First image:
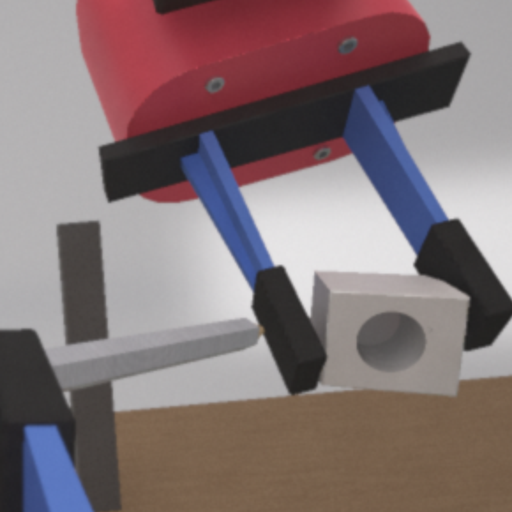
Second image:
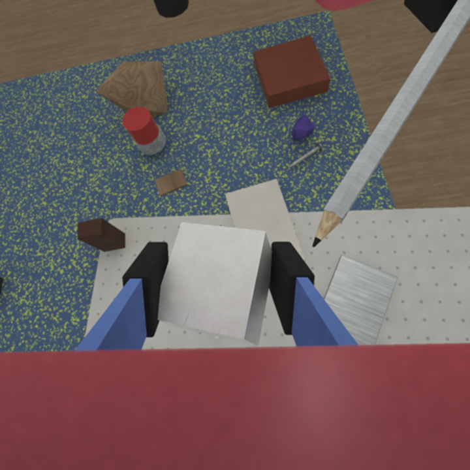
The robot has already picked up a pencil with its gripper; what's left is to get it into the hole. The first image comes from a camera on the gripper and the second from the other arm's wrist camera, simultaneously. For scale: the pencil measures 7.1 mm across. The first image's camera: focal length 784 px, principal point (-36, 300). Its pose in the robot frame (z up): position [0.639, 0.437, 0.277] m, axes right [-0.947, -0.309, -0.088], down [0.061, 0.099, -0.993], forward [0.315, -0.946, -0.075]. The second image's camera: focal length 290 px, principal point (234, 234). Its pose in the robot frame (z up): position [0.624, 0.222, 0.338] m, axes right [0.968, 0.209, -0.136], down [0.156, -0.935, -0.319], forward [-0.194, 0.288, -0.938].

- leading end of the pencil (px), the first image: (263, 329)
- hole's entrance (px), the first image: (390, 342)
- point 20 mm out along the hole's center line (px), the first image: (412, 366)
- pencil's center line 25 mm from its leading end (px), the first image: (218, 338)
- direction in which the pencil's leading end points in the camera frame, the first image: [0.66, -0.04, 0.75]
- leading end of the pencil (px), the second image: (313, 246)
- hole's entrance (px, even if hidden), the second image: (232, 240)
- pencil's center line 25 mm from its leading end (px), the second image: (355, 180)
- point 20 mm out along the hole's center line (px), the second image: (244, 189)
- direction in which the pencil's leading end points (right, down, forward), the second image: [-0.56, 0.82, -0.12]
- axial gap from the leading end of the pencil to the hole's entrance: 1 mm
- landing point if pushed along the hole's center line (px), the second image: (312, 248)
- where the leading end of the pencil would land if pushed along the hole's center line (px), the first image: (263, 329)
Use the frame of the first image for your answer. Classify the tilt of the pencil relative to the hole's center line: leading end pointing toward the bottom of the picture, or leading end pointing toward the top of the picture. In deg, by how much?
down, 6 deg
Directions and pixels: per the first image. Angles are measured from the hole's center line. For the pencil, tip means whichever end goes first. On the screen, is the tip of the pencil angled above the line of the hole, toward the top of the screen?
No
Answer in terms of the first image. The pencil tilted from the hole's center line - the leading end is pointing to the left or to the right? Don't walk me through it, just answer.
right
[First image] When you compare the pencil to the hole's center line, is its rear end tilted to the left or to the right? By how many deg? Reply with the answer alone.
left, 24 deg
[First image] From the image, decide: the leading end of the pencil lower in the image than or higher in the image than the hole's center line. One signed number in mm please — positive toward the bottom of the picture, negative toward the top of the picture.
-1
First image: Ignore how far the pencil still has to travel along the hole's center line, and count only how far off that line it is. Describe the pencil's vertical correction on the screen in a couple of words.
Move it down
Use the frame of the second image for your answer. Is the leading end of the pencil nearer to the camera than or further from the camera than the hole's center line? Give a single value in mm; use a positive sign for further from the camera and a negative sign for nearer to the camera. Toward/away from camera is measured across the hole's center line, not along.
-6
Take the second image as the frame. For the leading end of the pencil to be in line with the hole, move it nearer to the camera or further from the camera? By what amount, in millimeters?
further, 6 mm
